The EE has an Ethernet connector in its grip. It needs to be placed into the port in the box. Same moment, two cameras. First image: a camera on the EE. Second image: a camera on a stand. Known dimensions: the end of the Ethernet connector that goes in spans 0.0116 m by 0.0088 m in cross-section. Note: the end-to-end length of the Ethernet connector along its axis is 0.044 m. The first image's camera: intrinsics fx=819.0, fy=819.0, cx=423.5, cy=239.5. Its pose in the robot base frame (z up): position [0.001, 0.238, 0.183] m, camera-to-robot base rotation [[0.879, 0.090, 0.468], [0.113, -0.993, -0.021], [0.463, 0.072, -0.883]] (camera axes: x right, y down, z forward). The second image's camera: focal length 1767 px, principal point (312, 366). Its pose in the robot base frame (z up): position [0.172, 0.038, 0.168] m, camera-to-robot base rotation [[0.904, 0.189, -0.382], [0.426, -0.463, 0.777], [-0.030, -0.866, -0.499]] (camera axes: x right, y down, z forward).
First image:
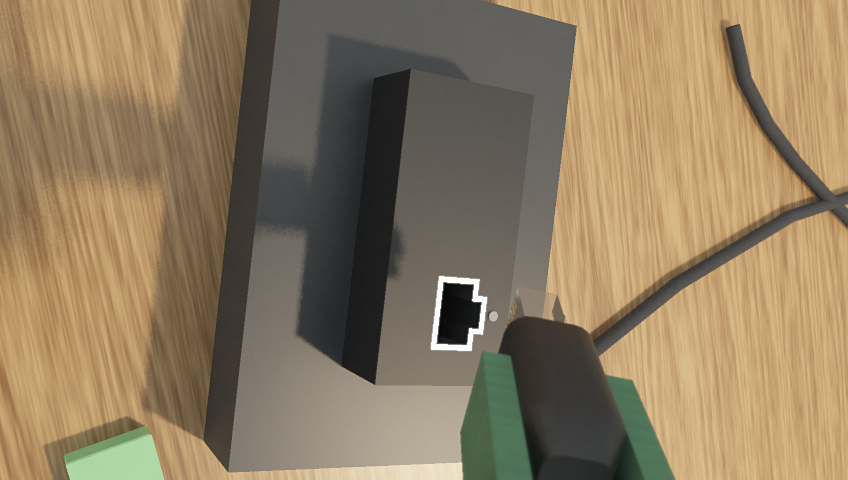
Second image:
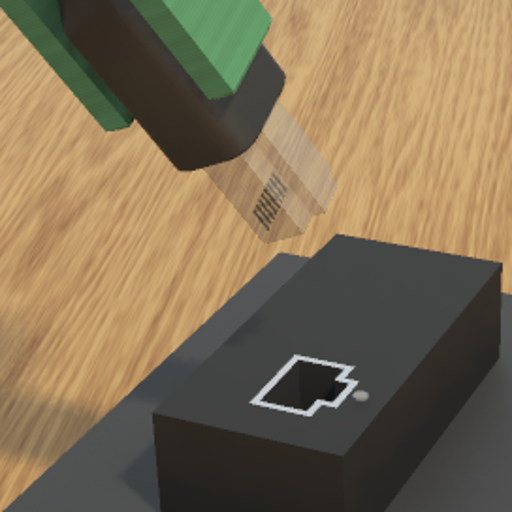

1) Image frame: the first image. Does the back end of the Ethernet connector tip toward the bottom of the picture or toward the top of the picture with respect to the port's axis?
Down

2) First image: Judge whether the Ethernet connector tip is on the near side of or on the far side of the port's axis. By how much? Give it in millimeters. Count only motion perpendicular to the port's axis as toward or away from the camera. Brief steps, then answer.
The first image: leading end at (528, 320), port at (455, 314)
The second image: leading end at (299, 208), port at (302, 385)
Let g be the gap along the axis, d the offset away from the first image's camera, and s the offset downward in the first image
s ≈ -2.4 mm
In the first image it looks 11.8 mm out along the axis: 0.52 g + 0.85 d + 0.01 s = 11.8
In the second image it looks 22.8 mm out along the axis: 0.86 g - 0.31 d - 0.4 s = 22.8
Solving: g = 24.9 mm, d = -1.3 mm
=> Near side, 1.3 mm

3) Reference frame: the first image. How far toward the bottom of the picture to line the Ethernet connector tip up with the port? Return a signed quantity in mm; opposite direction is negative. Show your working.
Leading end at (528, 320), port at (455, 314)
Gap along the axis ≈ 24.9 mm
Pushed straight in, it lands at (453, 300)
Its miss has a component of 12.8 px toward the top of the picture
Scale that way ≈ 5.22 px/mm
Offset = 12.8 / 5.22 = 2.5 mm
=> +2.5

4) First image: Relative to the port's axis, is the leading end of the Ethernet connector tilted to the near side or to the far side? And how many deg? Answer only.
Far side, 22°

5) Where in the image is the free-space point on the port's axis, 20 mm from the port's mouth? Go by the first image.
(513, 331)

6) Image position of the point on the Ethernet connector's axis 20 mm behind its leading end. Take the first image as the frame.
(543, 385)

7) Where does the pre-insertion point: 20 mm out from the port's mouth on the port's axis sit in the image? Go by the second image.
(297, 251)

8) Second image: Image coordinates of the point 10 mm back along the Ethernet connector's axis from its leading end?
(255, 152)

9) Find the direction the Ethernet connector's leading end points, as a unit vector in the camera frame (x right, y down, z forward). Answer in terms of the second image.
[0.54, 0.65, 0.53]

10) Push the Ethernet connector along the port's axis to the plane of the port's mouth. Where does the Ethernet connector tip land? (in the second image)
(305, 374)

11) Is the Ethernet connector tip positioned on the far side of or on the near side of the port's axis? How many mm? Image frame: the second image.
Far side, 2.7 mm
